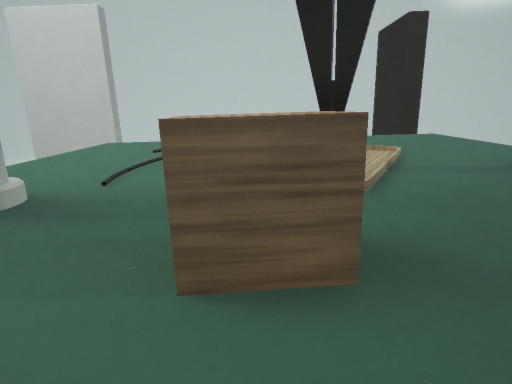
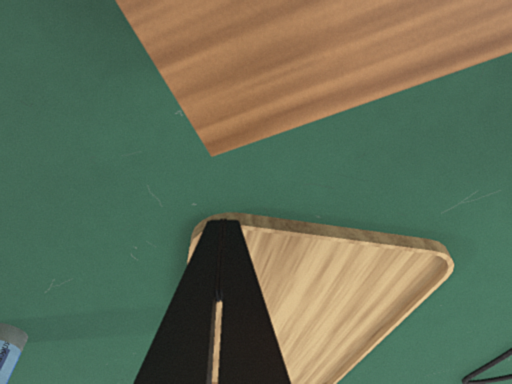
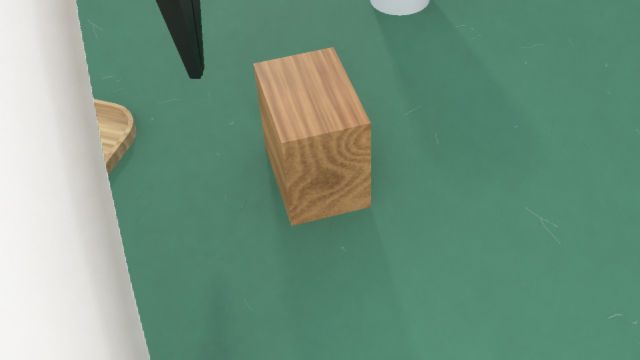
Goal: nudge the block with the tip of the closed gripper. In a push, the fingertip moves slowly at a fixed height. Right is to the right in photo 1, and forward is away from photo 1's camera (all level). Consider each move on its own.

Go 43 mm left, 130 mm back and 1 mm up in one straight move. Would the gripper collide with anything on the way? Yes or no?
Yes

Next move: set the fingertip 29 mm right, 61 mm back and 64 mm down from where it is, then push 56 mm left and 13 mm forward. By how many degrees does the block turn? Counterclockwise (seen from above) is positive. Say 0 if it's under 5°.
30

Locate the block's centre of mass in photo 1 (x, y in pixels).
(261, 192)

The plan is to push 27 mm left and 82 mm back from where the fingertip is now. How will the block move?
It slides, and turns clockwise by about 35° (seen from above).

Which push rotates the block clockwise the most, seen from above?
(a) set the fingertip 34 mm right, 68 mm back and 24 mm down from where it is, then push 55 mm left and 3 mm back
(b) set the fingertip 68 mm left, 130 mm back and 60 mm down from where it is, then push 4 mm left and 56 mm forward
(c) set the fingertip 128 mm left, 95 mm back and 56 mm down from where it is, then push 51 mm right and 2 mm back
(b)

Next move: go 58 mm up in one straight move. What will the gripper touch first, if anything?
Nothing
